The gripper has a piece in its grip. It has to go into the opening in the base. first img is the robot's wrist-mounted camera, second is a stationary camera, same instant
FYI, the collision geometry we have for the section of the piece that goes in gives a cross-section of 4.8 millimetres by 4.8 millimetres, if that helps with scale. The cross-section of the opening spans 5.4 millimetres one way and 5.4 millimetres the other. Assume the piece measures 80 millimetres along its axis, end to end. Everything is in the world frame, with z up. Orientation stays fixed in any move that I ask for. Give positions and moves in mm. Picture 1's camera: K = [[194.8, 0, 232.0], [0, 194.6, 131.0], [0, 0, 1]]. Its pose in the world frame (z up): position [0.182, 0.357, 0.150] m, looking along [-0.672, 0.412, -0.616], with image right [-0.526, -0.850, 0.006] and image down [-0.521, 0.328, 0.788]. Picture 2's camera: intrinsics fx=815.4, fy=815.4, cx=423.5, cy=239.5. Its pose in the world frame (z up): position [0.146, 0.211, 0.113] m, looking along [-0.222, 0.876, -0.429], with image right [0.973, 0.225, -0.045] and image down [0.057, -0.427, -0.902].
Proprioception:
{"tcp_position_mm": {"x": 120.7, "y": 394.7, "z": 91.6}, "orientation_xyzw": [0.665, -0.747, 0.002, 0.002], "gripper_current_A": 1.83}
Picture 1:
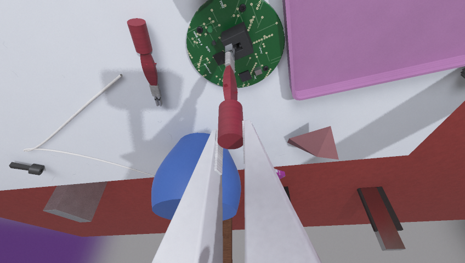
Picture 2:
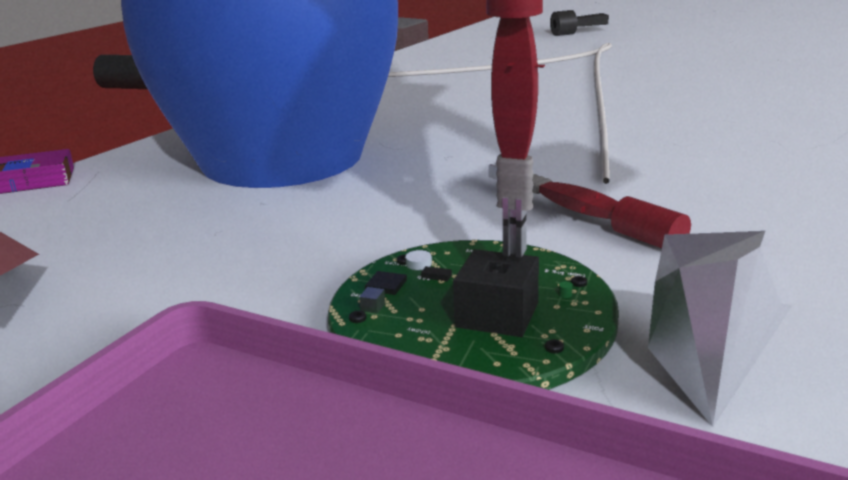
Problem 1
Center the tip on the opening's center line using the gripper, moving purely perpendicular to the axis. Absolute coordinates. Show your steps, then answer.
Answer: Now at {"x": 120.7, "y": 394.7, "z": 91.6}
Move by {"x": -3.9, "y": -4.3, "z": 0.0}
x: 120.7 - 3.9 = 116.8
y: 394.7 - 4.3 = 390.4
z: 91.6 + 0.0 = 91.6
=> {"x": 116.8, "y": 390.4, "z": 91.6}
